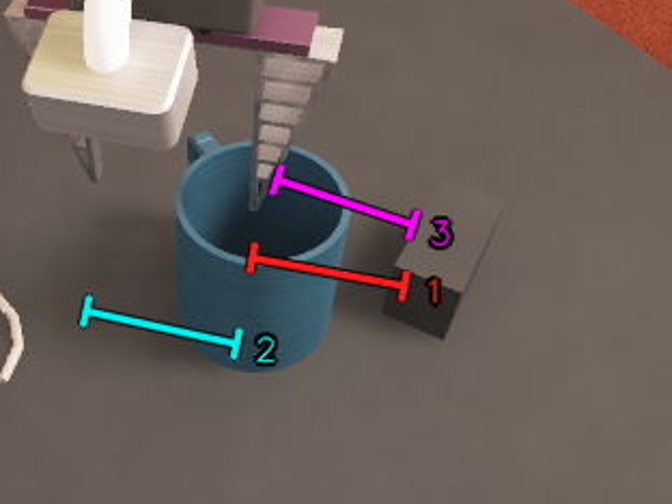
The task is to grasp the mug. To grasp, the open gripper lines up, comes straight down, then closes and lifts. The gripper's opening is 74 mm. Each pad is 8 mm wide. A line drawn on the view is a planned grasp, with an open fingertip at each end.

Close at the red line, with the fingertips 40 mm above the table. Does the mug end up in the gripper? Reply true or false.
true
